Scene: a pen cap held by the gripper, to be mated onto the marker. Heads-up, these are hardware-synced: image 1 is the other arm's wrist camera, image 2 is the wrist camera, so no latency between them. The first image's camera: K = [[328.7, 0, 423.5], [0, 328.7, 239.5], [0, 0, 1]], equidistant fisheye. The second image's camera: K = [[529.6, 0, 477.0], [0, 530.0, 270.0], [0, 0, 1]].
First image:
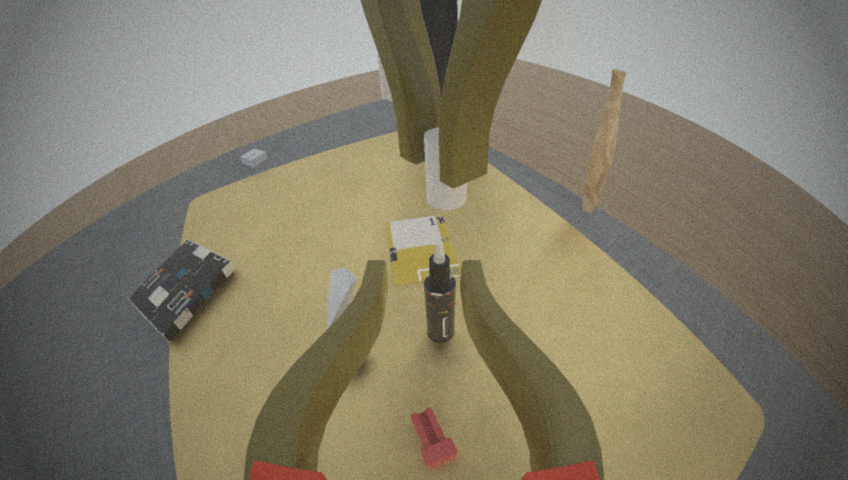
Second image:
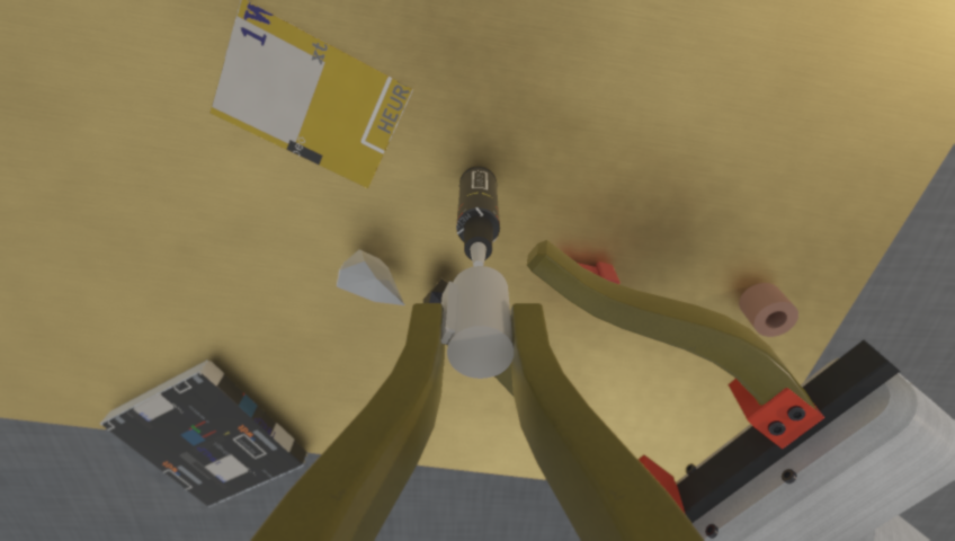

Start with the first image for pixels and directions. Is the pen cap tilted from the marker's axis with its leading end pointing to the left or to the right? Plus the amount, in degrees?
0 degrees

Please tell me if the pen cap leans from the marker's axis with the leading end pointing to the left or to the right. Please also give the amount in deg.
0 degrees

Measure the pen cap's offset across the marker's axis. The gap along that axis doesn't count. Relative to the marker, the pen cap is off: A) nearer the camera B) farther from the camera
B

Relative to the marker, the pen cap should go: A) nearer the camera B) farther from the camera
A

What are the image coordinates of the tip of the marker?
(438, 242)

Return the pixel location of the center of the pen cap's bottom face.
(446, 198)

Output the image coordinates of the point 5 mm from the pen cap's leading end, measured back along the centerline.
(446, 188)

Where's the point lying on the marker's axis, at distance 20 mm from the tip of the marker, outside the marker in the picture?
(438, 206)

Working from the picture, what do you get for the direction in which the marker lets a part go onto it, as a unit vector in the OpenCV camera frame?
[0.05, 0.75, 0.66]

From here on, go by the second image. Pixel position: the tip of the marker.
(478, 265)

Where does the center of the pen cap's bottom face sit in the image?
(479, 289)

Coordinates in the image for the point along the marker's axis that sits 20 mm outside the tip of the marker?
(478, 298)

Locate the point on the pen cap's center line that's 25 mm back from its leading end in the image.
(480, 344)

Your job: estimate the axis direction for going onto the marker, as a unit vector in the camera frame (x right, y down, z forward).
[0.00, -0.50, 0.86]

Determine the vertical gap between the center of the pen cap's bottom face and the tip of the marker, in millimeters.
21.9 mm

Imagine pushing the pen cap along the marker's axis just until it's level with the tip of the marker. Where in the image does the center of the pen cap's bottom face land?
(479, 253)

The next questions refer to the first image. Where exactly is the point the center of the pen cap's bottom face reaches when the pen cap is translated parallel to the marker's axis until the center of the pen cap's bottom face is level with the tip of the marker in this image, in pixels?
(446, 238)
